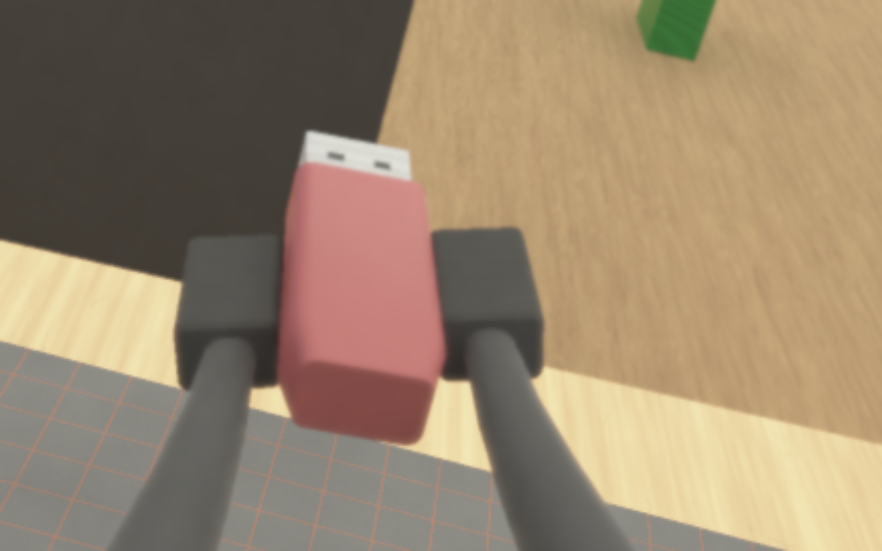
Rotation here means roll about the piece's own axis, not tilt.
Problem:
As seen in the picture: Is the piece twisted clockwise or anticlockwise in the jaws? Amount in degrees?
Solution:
Clockwise, 14°
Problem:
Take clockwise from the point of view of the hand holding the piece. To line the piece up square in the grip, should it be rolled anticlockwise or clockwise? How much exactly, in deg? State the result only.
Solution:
Anticlockwise, 14°
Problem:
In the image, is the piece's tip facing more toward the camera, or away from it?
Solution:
Away
